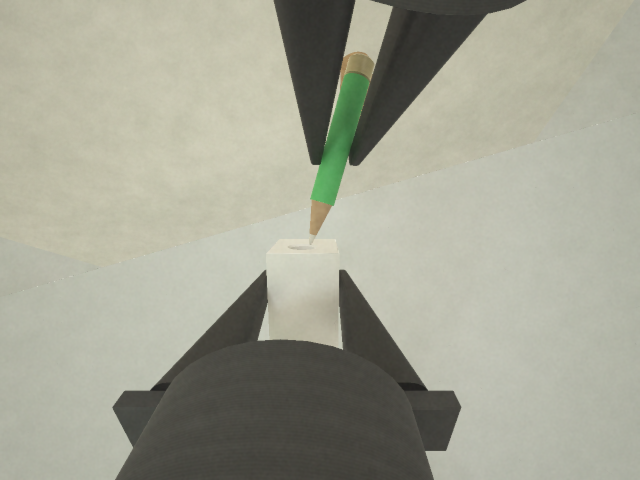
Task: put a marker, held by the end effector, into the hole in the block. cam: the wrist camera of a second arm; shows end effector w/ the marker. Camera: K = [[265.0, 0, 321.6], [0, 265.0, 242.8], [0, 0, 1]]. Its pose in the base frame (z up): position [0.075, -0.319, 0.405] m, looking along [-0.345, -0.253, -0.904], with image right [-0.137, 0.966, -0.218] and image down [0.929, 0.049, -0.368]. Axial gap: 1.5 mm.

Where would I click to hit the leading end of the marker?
(310, 244)

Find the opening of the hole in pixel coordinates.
(302, 246)

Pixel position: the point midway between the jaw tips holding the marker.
(334, 160)

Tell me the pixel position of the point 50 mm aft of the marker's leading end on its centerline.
(334, 156)

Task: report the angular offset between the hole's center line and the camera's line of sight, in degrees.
78°

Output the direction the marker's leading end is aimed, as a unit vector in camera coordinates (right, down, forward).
[-0.28, 0.95, 0.12]

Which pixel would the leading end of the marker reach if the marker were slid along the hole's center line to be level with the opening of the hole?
(310, 247)

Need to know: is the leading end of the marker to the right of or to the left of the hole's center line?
right

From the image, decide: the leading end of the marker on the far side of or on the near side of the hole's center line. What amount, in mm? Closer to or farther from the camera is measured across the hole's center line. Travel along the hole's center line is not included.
Can't tell exactly from this view: probably between 4.0 mm to the near side and 8.0 mm to the far side. I'd look again from closer, or from another side.

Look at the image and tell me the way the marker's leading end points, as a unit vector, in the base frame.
[0.88, -0.25, -0.40]

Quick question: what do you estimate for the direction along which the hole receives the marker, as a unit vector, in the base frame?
[0.85, 0.00, -0.53]

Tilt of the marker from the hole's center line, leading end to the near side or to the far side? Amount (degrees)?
near side, 2°

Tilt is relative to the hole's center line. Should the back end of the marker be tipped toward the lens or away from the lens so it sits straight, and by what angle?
Toward the lens, 2°

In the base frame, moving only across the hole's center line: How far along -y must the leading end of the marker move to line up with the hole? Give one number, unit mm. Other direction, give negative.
4.6
